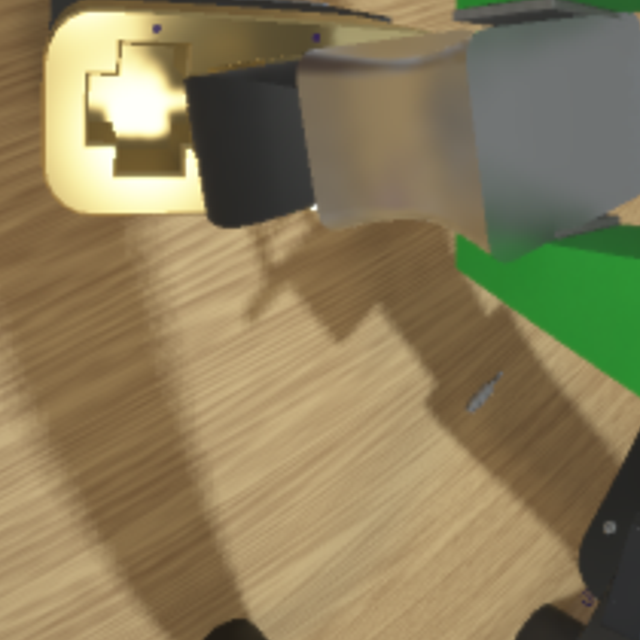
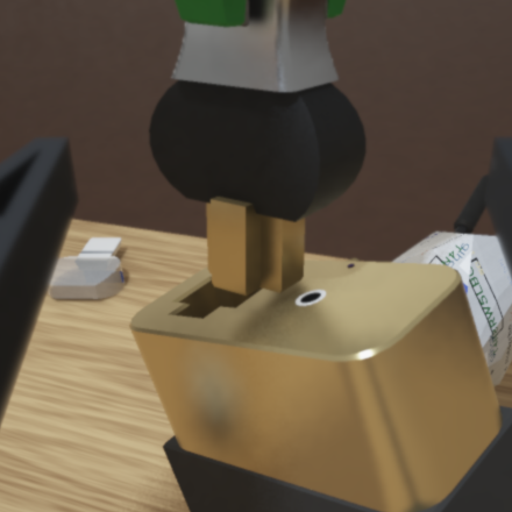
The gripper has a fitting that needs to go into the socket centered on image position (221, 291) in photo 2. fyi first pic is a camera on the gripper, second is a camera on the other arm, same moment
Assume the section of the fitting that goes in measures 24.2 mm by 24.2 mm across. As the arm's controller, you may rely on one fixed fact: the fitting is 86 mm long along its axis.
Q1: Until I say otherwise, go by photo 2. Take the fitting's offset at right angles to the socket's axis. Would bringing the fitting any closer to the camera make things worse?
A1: Yes
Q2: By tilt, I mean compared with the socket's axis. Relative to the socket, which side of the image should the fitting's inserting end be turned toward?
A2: Right
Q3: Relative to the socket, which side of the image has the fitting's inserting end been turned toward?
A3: Left
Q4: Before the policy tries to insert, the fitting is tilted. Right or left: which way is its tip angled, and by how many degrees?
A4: Left, 18 degrees
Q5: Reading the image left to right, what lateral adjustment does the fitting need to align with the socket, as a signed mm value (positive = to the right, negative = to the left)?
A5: -10.2 mm
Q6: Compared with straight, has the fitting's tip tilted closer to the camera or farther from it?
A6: Farther from the camera.
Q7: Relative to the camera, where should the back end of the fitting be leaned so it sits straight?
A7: Away from the camera
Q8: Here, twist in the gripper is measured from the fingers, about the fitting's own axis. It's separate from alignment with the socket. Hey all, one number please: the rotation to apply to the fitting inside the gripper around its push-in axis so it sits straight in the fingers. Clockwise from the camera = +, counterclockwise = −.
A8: 10°
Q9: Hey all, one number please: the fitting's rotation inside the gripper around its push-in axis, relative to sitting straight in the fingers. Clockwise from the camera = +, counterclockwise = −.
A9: -10°
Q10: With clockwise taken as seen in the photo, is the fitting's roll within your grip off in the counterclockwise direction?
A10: Yes
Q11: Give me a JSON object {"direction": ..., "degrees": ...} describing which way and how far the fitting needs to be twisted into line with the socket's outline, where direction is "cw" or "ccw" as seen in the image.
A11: {"direction": "cw", "degrees": 10}
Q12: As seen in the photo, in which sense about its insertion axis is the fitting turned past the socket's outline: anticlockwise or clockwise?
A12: anticlockwise
